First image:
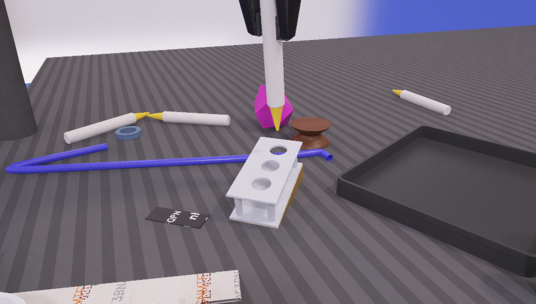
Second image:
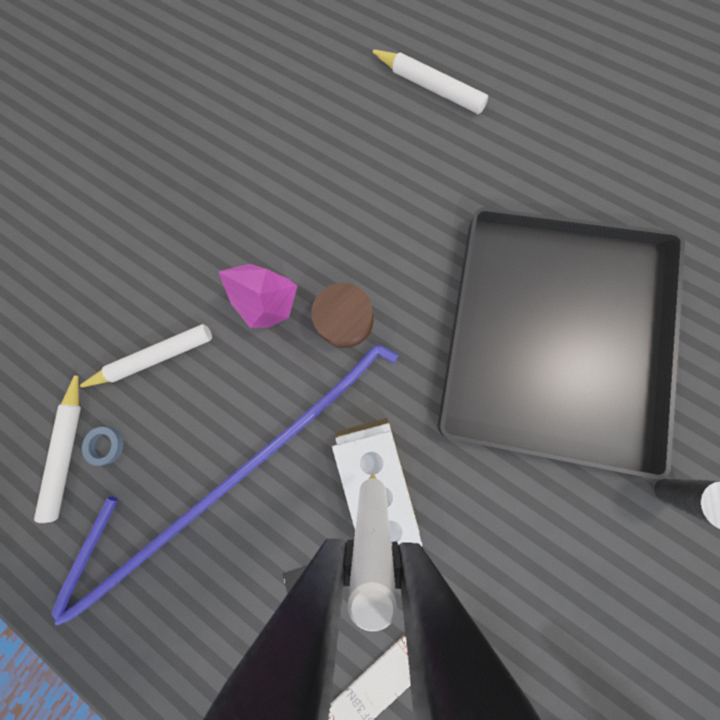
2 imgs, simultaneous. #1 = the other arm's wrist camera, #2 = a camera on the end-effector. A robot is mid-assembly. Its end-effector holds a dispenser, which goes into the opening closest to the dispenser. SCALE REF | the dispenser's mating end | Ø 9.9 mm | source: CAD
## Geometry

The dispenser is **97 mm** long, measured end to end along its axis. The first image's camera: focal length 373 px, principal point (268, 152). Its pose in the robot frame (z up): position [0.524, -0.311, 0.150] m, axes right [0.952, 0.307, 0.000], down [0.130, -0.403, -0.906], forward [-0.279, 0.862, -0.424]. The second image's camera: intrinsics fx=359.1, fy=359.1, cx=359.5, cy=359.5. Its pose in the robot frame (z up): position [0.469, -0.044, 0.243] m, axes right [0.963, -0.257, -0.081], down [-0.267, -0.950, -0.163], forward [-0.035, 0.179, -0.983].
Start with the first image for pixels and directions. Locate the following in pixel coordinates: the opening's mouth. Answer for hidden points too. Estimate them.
(278, 149)

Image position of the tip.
(277, 130)

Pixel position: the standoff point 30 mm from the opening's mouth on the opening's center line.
(276, 115)

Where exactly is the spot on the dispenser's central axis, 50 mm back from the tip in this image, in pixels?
(273, 64)

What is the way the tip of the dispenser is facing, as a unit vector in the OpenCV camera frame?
[0.06, 0.82, 0.58]

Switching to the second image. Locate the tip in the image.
(372, 475)

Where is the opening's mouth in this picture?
(371, 463)

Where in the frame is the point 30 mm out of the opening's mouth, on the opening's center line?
(371, 482)

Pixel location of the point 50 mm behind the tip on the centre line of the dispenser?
(372, 520)

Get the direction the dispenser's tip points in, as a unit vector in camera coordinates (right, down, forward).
[0.04, -0.02, 1.00]

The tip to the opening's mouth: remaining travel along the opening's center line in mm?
18.1 mm

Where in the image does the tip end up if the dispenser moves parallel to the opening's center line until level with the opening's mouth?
(372, 464)

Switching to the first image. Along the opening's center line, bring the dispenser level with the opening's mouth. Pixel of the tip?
(278, 150)
